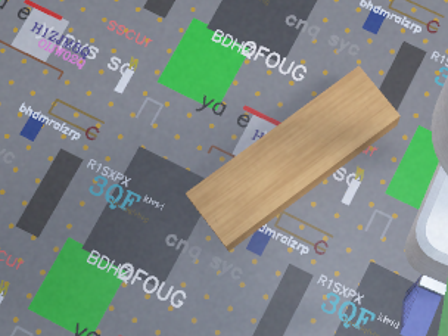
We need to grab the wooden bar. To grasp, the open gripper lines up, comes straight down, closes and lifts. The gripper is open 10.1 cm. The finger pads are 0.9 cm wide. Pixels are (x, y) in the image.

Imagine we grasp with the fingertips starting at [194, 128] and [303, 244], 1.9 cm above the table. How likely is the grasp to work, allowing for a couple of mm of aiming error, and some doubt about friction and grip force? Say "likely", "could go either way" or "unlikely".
could go either way
